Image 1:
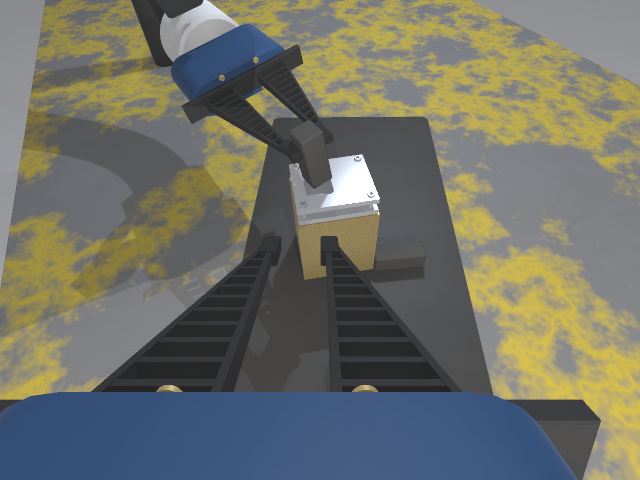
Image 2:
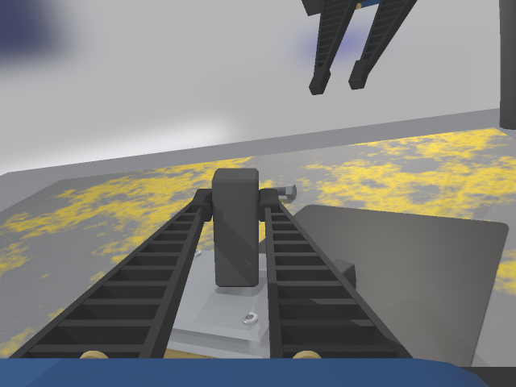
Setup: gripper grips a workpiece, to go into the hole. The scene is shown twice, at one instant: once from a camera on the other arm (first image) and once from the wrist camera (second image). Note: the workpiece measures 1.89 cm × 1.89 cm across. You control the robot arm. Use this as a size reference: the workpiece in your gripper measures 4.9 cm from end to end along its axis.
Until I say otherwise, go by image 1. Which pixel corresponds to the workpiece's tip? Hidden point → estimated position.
[317, 177]
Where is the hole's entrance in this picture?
[318, 185]
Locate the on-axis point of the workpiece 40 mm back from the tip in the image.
[307, 140]
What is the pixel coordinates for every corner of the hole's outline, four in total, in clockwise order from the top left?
[303, 178], [328, 175], [333, 192], [307, 196]
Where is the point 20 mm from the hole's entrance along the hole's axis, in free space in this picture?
[317, 166]
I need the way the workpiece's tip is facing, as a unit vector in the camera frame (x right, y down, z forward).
[0.17, 0.54, 0.82]
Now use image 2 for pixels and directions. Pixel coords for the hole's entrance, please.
[243, 280]
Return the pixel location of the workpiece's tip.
[237, 276]
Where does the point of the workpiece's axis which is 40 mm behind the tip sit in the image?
[236, 194]
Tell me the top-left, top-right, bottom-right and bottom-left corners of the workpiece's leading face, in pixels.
[221, 267], [256, 267], [255, 286], [218, 286]
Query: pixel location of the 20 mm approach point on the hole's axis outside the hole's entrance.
[235, 242]
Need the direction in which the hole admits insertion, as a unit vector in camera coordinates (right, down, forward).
[0.17, 0.93, 0.33]
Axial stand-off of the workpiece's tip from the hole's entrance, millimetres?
4.7 mm
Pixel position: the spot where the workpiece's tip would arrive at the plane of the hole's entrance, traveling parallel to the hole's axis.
[239, 285]
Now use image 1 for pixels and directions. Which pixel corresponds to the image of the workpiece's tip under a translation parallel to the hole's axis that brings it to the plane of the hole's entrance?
[317, 182]
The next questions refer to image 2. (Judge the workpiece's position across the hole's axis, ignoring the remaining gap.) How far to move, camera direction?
3.5 mm away from the camera.
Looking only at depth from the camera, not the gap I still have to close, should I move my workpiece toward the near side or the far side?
Toward the far side.
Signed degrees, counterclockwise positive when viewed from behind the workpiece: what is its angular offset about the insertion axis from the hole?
+23
